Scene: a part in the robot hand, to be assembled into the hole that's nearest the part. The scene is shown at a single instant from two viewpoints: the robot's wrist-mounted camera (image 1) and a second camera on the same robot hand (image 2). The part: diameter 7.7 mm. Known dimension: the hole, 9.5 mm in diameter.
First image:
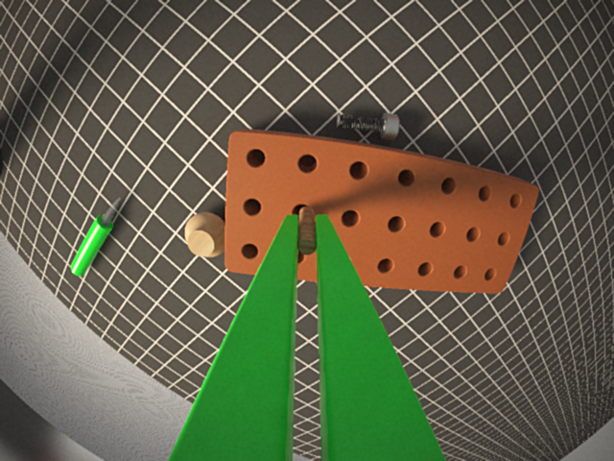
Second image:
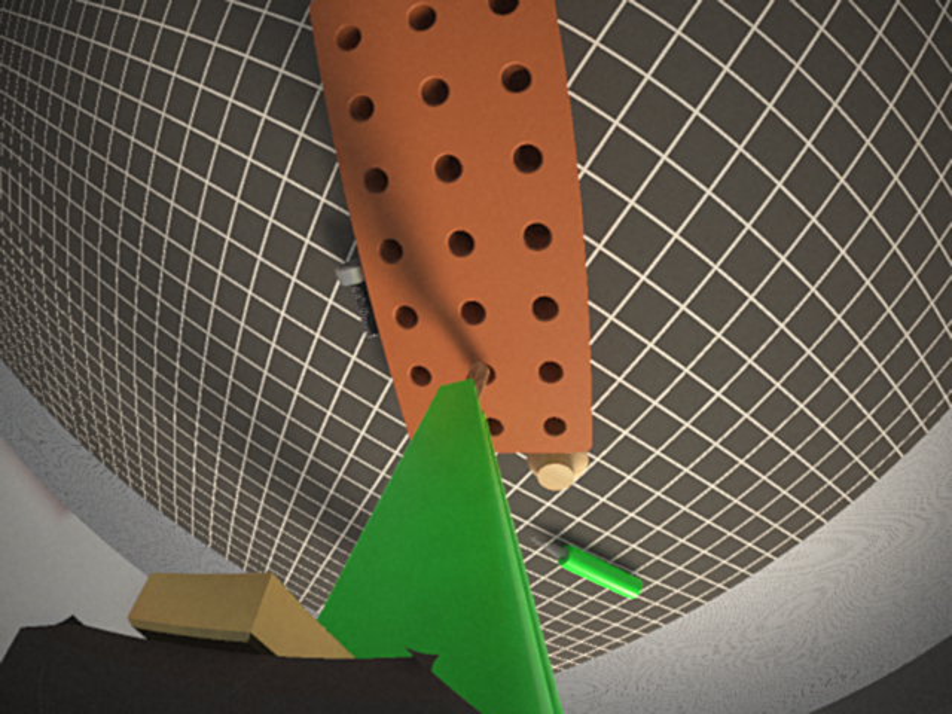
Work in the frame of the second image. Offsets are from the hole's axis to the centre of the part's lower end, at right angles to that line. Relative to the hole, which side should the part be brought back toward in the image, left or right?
Right

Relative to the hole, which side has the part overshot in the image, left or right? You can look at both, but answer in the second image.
Left

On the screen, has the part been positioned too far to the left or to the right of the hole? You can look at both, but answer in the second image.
It has been positioned too far to the left.

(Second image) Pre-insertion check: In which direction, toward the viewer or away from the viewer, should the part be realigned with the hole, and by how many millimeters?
Away from the viewer, 2.2 mm

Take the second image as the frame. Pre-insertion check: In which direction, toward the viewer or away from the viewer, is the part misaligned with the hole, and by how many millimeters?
Toward the viewer, 2.2 mm

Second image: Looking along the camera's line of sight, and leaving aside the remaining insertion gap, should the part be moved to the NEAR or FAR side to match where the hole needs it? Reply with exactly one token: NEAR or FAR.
FAR
